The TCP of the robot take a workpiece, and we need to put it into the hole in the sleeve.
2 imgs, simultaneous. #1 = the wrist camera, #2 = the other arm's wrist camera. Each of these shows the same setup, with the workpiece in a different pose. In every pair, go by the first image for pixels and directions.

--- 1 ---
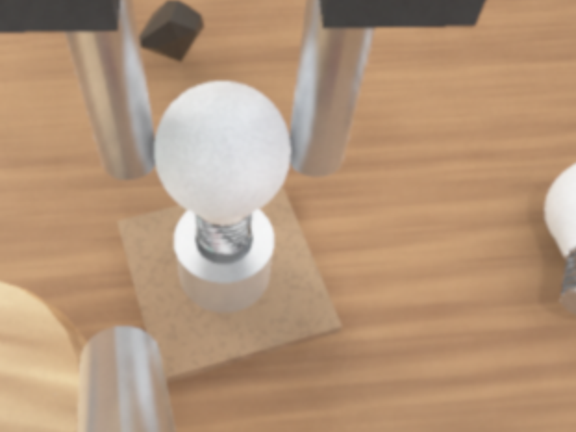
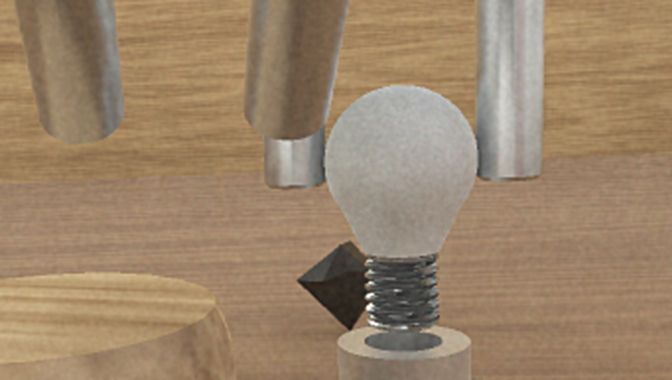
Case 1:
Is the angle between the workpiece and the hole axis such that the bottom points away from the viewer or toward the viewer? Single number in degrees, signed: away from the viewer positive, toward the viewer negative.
0
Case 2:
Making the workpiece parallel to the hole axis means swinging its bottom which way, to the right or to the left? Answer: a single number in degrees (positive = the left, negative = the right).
0
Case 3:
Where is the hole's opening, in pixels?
[224, 238]
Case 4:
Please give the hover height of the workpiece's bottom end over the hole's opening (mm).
3.5

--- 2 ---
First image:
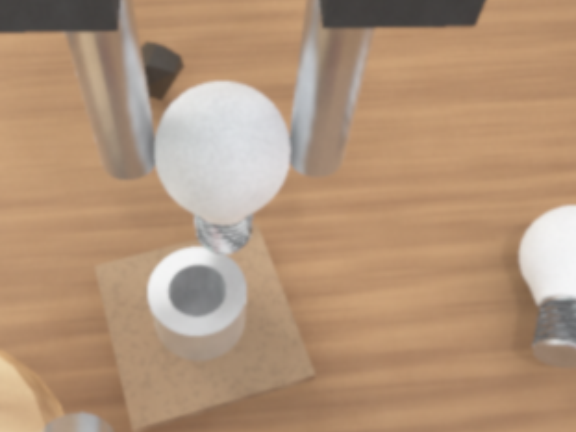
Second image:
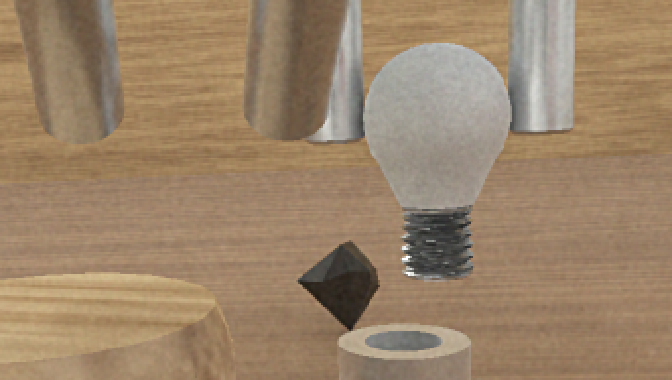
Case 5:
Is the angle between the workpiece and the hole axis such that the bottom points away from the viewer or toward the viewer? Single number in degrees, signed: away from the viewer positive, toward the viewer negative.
0
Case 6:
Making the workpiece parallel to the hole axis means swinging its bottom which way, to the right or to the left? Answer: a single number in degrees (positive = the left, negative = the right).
0
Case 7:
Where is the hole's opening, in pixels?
[197, 289]
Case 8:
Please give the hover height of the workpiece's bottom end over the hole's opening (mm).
10.6

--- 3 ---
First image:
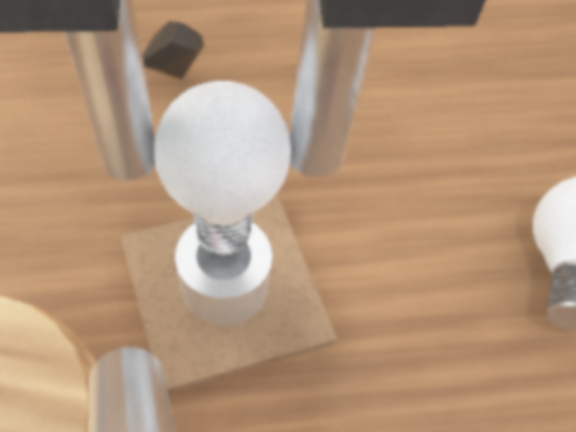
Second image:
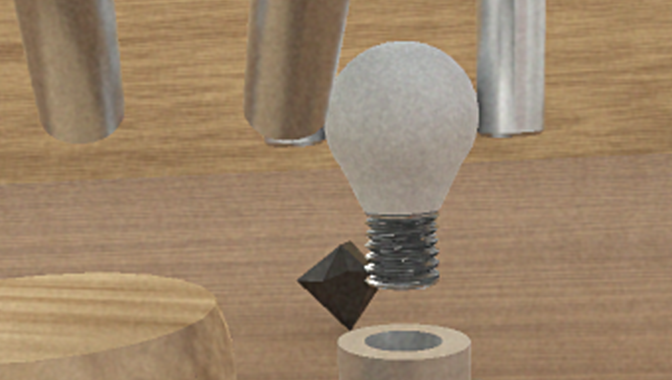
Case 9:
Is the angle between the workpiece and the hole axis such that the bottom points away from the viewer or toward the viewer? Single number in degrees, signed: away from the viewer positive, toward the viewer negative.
0
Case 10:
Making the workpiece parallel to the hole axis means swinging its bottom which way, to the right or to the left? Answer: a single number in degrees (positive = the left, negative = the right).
0
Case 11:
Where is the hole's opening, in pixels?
[223, 255]
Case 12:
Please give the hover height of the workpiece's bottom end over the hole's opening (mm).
11.3

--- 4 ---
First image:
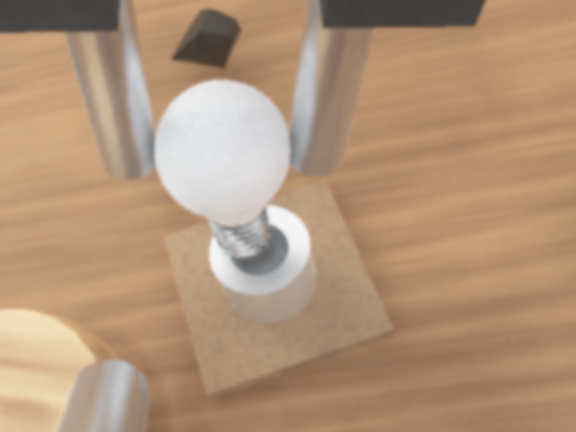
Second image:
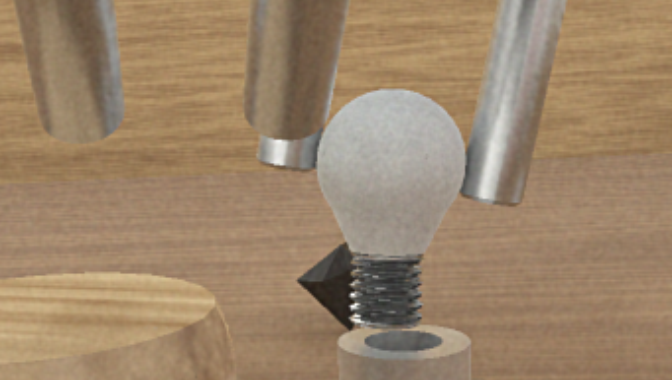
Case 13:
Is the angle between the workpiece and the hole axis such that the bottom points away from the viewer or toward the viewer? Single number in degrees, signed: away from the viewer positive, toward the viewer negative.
-3
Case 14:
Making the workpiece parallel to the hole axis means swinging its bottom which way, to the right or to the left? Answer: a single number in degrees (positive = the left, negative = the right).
-4
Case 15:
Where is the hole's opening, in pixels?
[259, 248]
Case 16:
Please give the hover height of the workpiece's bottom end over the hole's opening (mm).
2.9

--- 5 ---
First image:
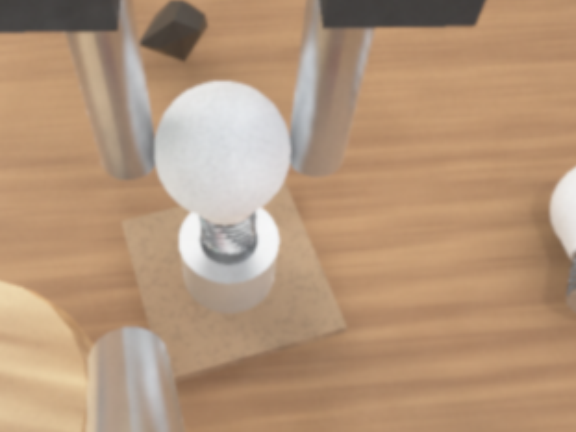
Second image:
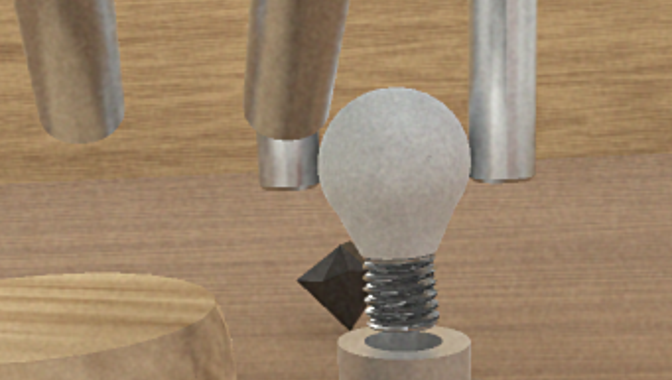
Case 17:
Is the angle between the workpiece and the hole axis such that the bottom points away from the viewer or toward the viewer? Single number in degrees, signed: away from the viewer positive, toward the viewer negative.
0
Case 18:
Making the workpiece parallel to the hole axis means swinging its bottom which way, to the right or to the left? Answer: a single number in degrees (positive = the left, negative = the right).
2
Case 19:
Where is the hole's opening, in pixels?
[228, 239]
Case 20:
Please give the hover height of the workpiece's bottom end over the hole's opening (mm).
3.2

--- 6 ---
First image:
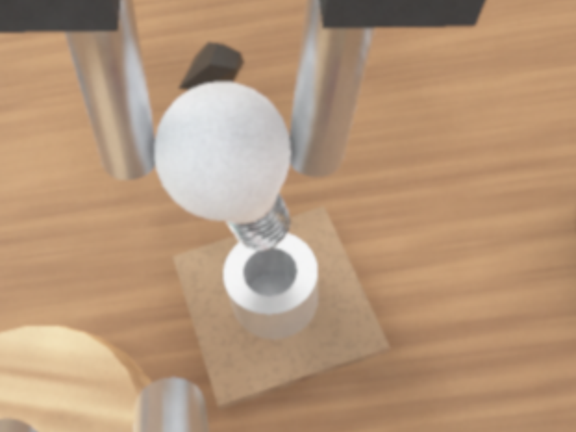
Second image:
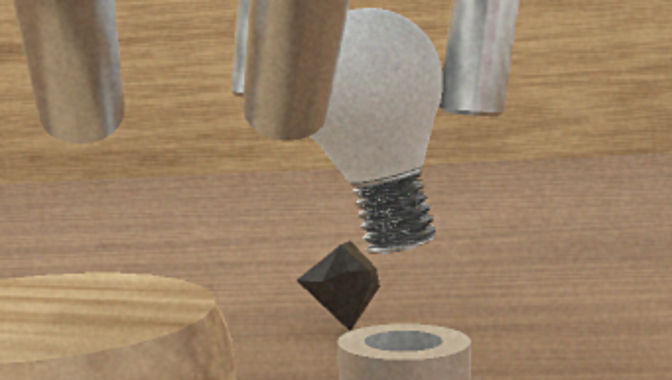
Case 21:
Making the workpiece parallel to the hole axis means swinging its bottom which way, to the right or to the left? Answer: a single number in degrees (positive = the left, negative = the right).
11
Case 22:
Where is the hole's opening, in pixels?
[270, 271]
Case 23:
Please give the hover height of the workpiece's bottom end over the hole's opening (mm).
18.1
